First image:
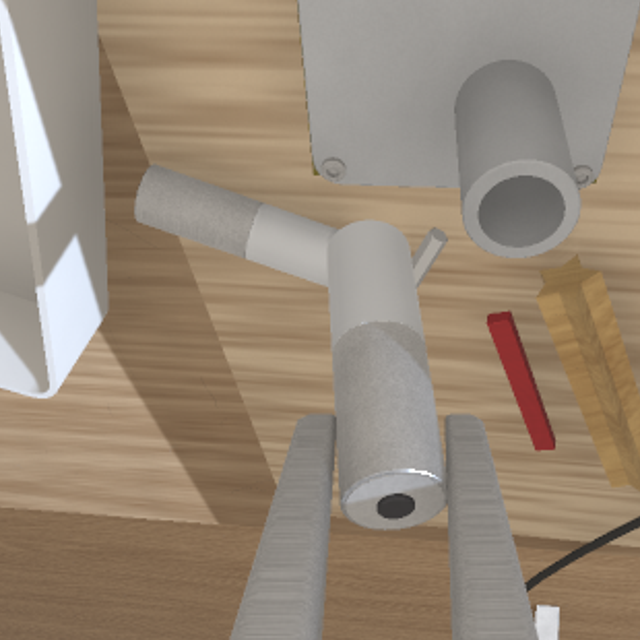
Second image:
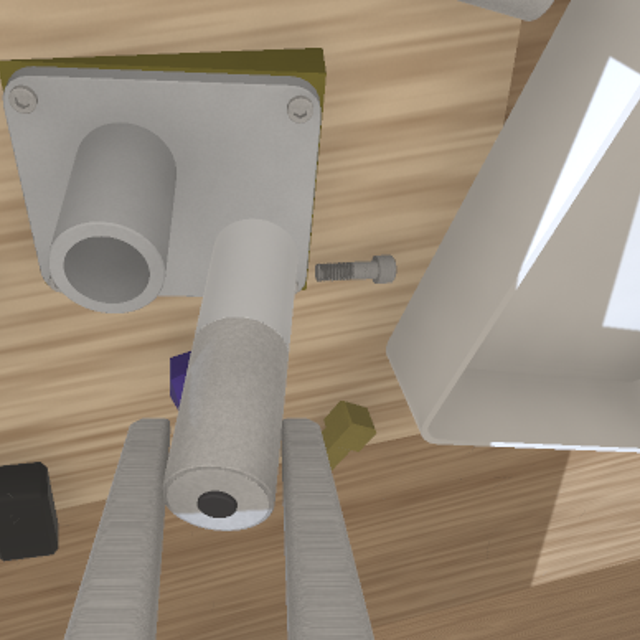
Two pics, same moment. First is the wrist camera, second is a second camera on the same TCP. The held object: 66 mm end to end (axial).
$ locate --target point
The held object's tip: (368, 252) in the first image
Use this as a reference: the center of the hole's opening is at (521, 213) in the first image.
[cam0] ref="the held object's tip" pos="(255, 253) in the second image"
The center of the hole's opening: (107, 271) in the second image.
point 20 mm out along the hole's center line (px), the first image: (531, 274)
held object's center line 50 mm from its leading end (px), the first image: (387, 431)
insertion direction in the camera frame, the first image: [-0.04, -0.77, 0.64]
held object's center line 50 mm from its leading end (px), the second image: (228, 429)
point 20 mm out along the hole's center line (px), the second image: (95, 331)
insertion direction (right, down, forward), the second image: [-0.04, -0.74, 0.68]
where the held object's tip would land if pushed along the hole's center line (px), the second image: (255, 242)
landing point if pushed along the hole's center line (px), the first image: (369, 241)
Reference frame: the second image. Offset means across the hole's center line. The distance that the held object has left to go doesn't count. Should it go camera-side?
No.
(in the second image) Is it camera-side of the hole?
Yes.
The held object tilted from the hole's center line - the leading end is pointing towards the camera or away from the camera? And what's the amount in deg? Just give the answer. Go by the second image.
towards, 1 degree
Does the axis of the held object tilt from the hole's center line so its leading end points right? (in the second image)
yes
